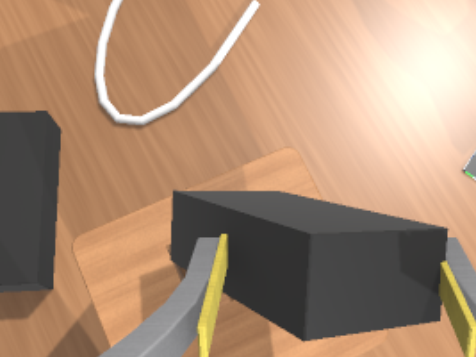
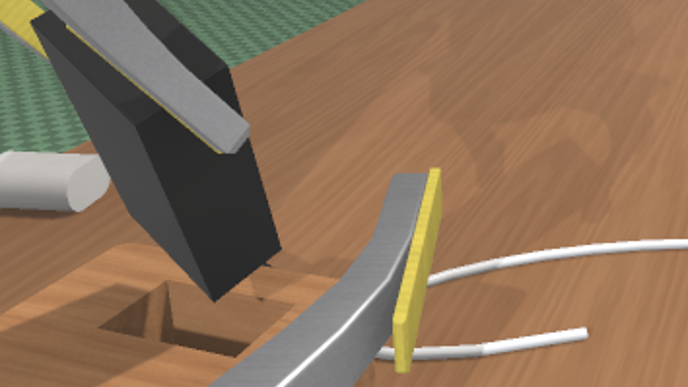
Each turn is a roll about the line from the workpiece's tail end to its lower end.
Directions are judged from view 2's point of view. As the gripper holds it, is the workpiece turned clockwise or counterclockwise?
Clockwise
